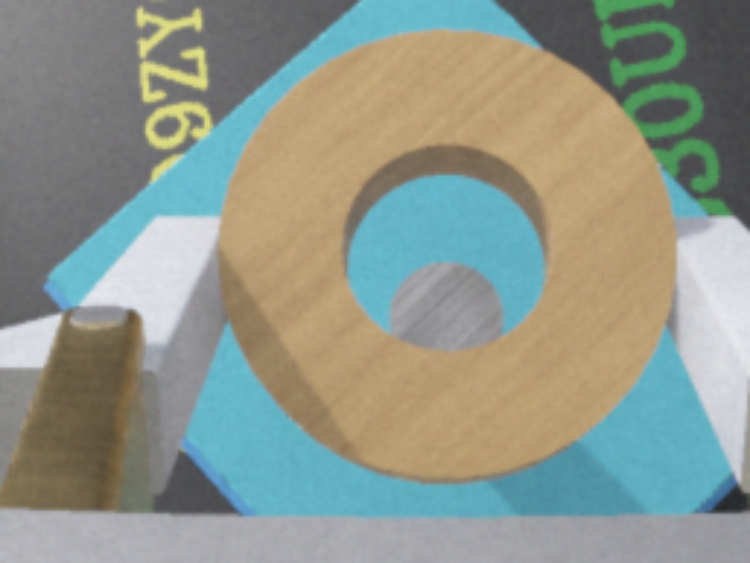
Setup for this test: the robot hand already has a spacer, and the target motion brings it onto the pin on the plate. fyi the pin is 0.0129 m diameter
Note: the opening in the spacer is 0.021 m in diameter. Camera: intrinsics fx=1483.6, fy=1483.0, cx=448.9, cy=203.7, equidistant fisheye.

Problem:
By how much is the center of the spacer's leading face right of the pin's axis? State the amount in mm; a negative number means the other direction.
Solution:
0
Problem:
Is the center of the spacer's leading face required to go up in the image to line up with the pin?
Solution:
no
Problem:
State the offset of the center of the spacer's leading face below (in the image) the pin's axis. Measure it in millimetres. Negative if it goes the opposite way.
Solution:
-4
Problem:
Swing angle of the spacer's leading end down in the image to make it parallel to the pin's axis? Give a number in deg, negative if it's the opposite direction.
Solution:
0
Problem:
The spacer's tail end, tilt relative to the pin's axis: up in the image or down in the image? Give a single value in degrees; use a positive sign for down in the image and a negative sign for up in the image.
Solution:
0
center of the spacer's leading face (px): (446, 269)
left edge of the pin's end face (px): (389, 317)
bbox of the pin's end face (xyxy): [389, 262, 503, 374]
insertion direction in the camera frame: [-0.01, 0.24, 0.97]
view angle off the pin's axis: 10°
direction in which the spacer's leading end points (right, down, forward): [-0.02, 0.25, 0.97]
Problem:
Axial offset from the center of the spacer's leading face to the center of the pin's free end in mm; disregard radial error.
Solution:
Can't tell exactly from nearly end-on: roughly 5 to 23 mm. A side view would settle it.
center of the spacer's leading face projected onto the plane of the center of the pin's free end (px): (445, 286)
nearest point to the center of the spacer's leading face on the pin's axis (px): (447, 302)
